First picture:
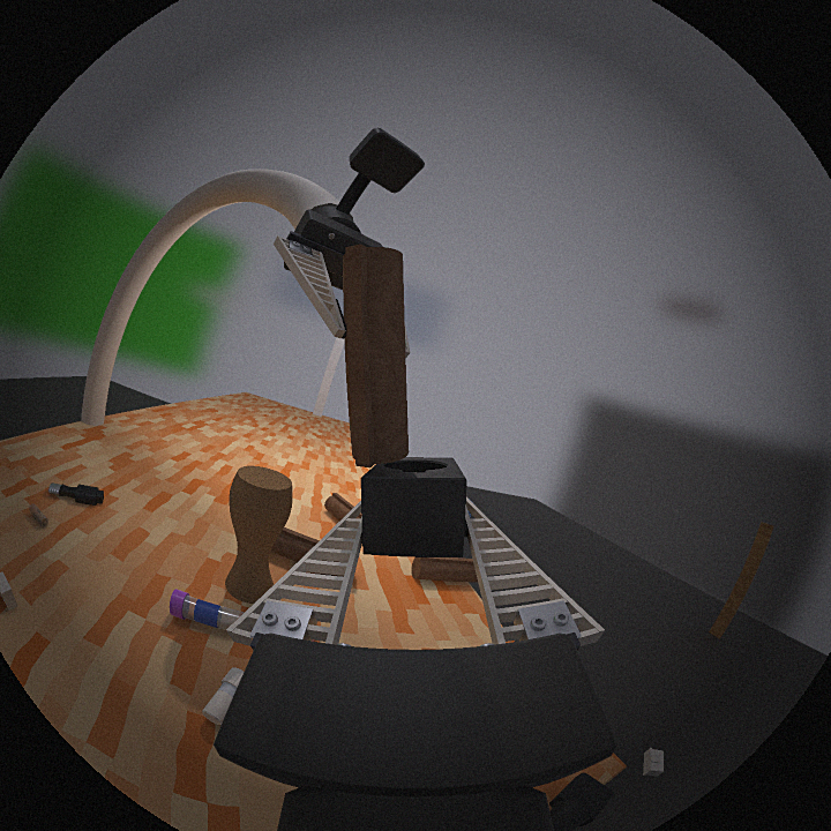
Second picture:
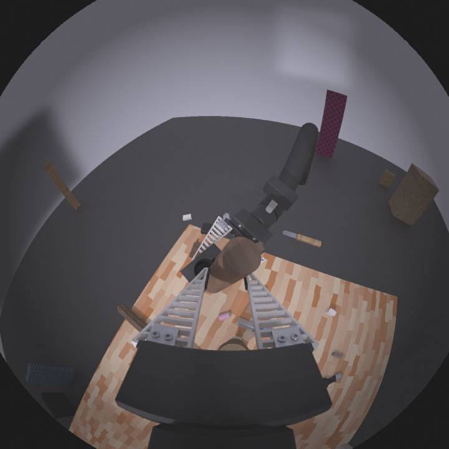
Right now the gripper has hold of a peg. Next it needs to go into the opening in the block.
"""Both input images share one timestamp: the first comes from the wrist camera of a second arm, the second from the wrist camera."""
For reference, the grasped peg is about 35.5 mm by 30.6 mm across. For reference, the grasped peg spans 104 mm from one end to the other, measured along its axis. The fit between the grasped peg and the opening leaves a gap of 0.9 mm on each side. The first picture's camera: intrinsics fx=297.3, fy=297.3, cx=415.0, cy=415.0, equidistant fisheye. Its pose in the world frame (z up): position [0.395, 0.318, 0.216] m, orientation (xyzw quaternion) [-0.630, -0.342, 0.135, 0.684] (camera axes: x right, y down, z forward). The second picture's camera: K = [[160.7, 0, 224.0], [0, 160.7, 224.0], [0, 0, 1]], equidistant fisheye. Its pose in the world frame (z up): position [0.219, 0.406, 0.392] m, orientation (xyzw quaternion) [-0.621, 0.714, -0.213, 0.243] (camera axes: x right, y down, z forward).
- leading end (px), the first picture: [380, 453]
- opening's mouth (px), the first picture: [415, 464]
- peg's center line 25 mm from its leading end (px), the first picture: [377, 407]
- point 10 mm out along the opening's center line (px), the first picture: [415, 445]
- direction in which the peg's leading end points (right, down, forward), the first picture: [0.03, 0.97, 0.22]
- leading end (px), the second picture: [213, 282]
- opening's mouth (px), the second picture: [206, 269]
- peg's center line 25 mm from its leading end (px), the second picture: [217, 278]
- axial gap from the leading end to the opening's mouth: 4.9 mm
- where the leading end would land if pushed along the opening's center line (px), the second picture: [212, 282]
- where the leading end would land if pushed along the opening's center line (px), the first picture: [380, 462]

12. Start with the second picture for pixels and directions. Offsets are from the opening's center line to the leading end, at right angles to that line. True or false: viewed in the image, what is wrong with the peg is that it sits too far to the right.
True

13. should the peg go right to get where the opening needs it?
no

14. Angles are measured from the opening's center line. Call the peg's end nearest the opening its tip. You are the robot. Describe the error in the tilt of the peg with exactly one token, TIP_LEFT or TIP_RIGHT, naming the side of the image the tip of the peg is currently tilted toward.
TIP_LEFT

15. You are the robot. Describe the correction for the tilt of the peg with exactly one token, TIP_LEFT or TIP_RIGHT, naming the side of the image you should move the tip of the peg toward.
TIP_RIGHT

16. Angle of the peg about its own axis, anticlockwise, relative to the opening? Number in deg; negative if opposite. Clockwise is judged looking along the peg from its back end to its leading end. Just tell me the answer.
-16

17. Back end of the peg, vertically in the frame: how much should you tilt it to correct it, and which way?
8°, down

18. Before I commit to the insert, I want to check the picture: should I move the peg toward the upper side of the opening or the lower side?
Move it toward the upper side in the picture.

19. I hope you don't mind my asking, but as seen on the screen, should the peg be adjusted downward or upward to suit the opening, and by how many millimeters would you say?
Upward, 17.3 mm

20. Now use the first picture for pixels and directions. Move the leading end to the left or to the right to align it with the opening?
right
